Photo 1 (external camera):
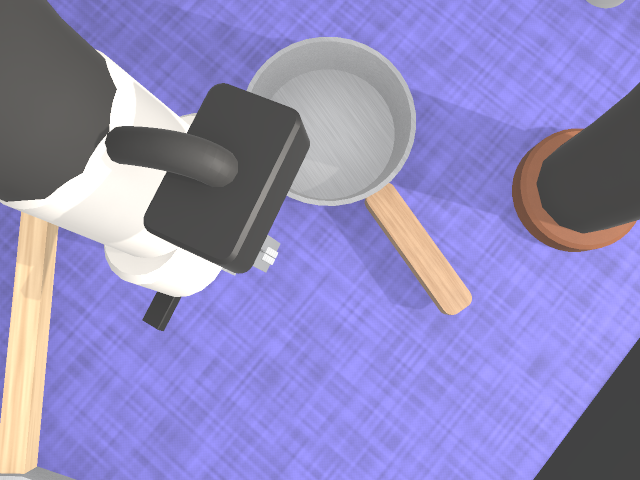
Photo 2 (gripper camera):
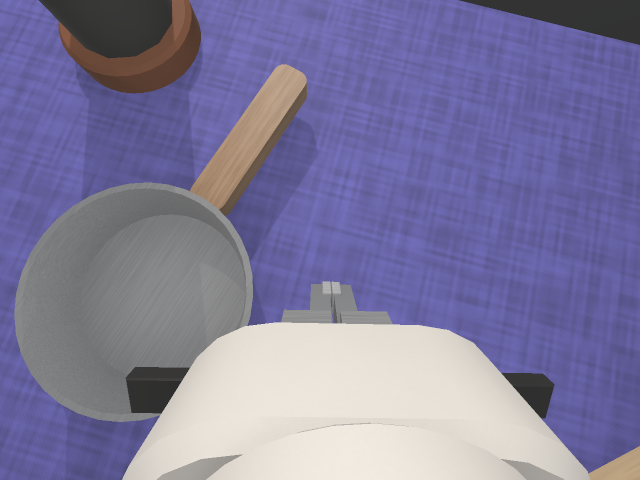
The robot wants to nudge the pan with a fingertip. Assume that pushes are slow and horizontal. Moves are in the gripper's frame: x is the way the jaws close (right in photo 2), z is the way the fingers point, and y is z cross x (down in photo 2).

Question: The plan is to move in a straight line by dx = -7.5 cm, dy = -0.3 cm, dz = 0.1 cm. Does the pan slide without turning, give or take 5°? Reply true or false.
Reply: true

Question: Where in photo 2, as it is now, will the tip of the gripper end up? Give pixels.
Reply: (202, 283)

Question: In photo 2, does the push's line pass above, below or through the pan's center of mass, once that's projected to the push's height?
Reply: Through it

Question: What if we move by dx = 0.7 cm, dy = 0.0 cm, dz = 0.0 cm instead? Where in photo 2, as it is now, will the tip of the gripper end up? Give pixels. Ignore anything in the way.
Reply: (342, 292)

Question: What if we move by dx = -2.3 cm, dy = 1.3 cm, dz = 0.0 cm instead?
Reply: (291, 310)

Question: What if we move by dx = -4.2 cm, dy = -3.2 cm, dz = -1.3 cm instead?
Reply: (251, 243)
